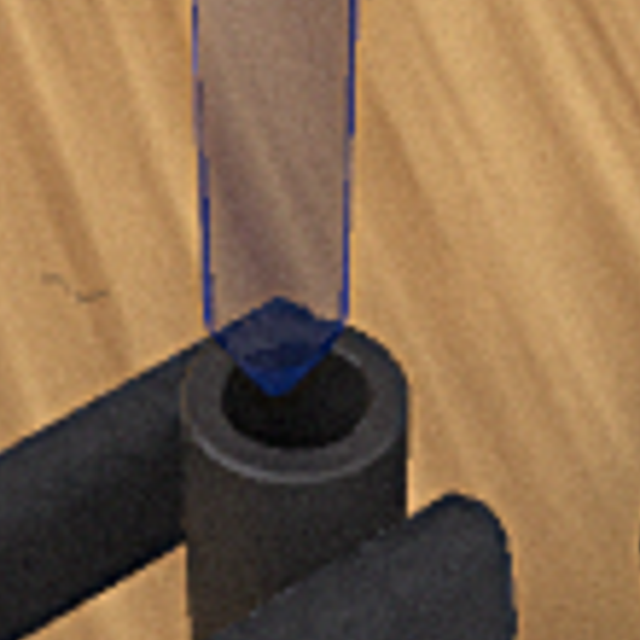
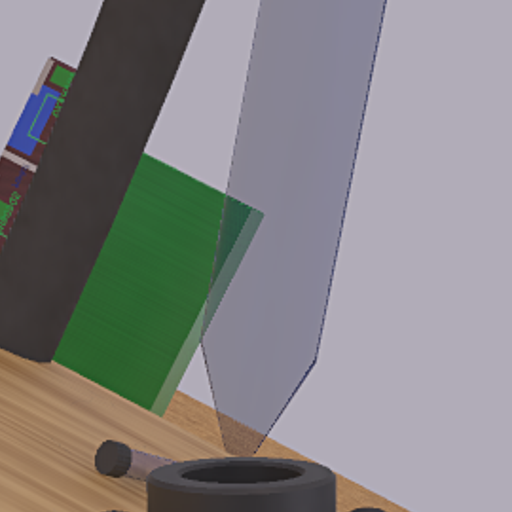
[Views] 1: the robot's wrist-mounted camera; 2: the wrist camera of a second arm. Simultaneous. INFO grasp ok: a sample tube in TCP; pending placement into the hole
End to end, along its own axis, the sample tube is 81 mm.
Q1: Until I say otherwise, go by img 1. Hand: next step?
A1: Tilt the sample tube's tail end 12.6° away from the camera, pivoting on its tip. Move the sample tube 1.4 mm right and 0.7 mm away from the camera. Then push it straight in.
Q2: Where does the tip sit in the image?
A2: (275,379)
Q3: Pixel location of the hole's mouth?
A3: (295,392)
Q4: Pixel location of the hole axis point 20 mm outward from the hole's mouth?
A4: (295,173)
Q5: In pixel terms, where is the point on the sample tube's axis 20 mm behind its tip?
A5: (275,207)
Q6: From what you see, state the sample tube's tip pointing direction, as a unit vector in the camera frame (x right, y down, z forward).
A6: [-0.01, 0.73, 0.69]
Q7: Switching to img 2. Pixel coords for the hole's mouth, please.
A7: (241,471)
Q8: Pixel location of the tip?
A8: (239,452)
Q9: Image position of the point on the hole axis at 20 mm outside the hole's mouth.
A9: (238,239)
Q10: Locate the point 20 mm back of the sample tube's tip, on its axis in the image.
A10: (282,220)
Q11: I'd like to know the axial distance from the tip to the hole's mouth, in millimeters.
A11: 1.9 mm
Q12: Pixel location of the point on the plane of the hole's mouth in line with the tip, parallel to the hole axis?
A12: (239,474)
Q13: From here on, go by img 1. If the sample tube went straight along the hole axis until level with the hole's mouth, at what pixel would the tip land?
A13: (275,399)
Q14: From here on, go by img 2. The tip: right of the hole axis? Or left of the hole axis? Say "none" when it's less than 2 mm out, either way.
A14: none
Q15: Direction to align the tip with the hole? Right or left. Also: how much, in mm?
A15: right, 0.2 mm
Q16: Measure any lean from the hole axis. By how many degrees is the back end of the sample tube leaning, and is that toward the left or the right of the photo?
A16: 10.8°, toward the right.
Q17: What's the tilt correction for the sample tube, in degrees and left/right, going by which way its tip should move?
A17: 10.8° right
